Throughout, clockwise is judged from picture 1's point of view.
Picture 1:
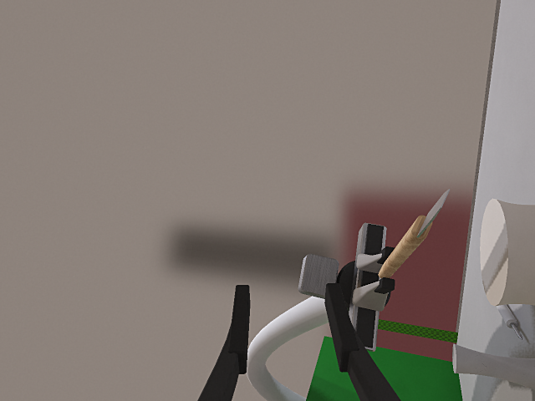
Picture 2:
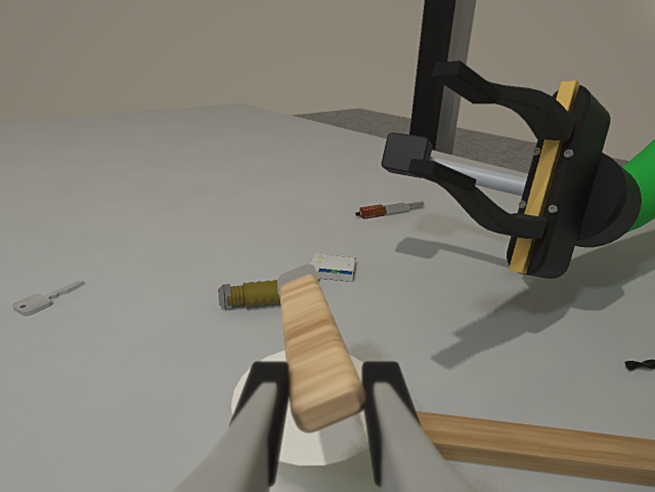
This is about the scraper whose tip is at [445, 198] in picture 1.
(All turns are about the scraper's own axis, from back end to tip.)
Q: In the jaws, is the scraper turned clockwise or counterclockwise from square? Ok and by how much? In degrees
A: clockwise, 21°
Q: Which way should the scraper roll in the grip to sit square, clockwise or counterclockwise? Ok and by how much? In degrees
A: counterclockwise, 21°
